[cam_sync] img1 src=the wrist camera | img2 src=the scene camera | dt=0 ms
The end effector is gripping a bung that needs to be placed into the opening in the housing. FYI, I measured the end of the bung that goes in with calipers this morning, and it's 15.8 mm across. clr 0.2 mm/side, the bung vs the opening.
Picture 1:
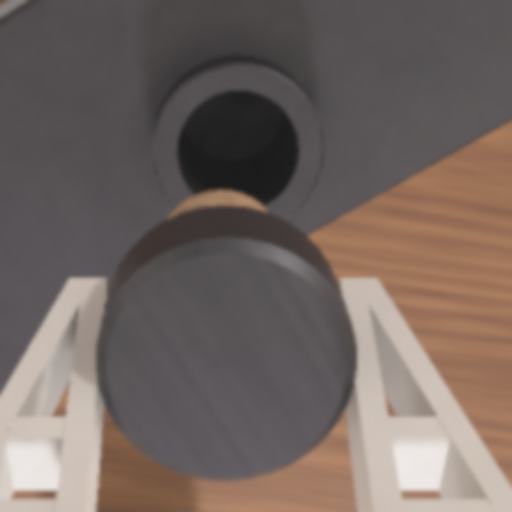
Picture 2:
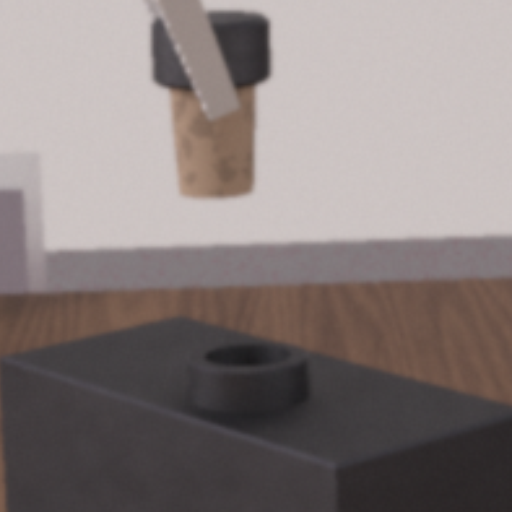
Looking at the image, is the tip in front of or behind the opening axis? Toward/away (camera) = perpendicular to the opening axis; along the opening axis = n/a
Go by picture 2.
behind
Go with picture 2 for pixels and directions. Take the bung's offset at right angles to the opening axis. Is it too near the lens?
No
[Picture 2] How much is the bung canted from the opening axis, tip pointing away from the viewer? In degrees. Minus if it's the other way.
0
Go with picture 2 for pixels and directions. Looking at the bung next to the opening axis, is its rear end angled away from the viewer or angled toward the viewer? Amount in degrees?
0 degrees
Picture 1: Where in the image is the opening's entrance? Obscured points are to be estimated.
(238, 152)
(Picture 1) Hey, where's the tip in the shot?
(219, 252)
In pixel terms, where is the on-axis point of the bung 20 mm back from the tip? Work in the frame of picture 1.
(223, 316)
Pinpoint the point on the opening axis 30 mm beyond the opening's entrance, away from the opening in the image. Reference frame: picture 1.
(246, 212)
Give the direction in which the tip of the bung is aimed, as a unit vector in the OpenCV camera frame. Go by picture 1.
[0.00, -0.39, 0.92]
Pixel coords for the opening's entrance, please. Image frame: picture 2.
(247, 355)
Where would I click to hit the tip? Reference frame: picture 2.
(216, 191)
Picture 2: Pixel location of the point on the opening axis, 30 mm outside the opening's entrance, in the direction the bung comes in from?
(241, 198)
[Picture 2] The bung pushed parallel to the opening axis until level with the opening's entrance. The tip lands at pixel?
(223, 353)
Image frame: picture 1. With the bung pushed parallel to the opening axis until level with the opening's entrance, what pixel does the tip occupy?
(216, 184)
